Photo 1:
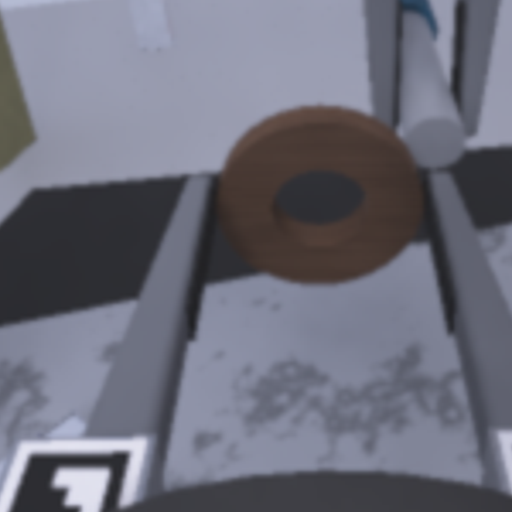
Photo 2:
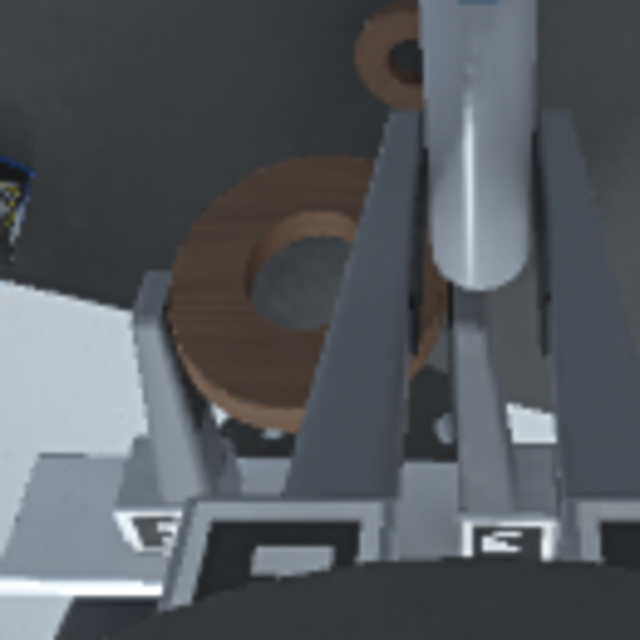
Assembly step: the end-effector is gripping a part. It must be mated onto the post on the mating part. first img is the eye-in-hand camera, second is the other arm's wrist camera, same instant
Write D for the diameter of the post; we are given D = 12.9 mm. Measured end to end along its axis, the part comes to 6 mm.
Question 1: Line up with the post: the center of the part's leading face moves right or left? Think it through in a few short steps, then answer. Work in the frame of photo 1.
Leading end at [319, 188], post at [435, 143]
Gap along the axis ≈ 10.4 mm
Pushed straight on, it lands at [319, 156]
Its miss has a component of 116.8 px left
Scale that way ≈ 4.77 px/mm
Offset = 116.8 / 4.77 = 24.5 mm
Final answer: right
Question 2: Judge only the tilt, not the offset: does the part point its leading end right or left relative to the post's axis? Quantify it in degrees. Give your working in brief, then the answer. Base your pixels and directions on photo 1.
Leading end at [319, 188]
10 mm back along its center line: [320, 223]
If it were straight, that would be at [320, 222]
The difference has a component of 0.4 px right
At about 5.39 px/mm, that's 0.4 / 5.39 = 0.1 mm
Its back end leans asin(0.1 / 10) = 1° that way, so its leading end points left
Final answer: left, 1 degree
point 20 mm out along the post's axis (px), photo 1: [452, 206]
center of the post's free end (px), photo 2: [480, 244]
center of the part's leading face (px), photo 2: [310, 266]
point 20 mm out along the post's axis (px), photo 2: [481, 328]
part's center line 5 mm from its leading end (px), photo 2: [313, 286]
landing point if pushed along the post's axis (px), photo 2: [302, 221]
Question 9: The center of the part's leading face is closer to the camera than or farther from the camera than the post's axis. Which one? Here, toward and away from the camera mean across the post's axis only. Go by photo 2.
farther
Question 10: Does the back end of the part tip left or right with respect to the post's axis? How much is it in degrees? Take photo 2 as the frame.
right, 1 degree
